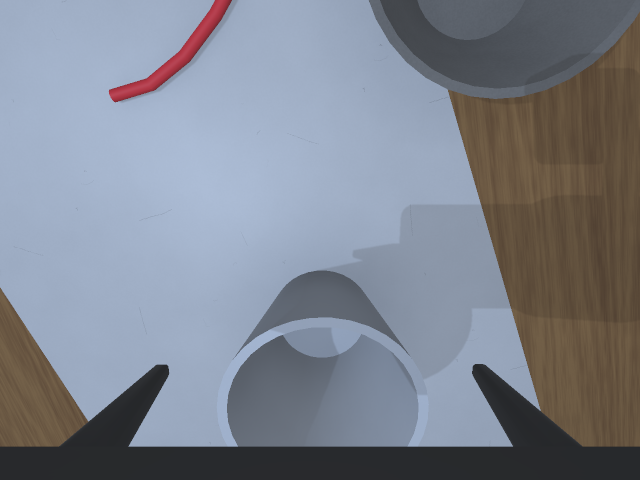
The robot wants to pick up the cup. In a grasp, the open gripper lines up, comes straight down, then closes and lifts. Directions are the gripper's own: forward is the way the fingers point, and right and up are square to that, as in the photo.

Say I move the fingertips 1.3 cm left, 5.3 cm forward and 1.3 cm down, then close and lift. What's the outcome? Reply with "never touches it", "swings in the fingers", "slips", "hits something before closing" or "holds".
hits something before closing

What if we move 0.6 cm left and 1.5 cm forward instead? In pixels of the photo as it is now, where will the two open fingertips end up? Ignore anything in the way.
(169, 338) and (433, 338)

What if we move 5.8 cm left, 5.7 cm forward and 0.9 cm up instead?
(70, 263) and (268, 263)
